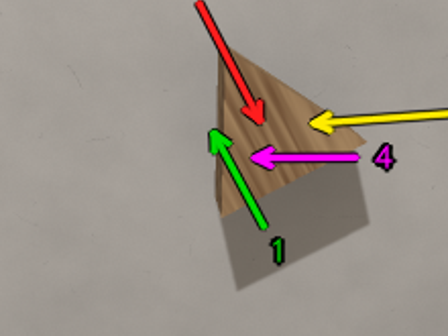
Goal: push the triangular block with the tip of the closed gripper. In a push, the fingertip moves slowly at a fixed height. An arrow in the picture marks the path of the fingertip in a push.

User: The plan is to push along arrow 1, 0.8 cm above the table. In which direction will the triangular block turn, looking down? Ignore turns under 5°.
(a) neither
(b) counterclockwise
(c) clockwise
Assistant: c
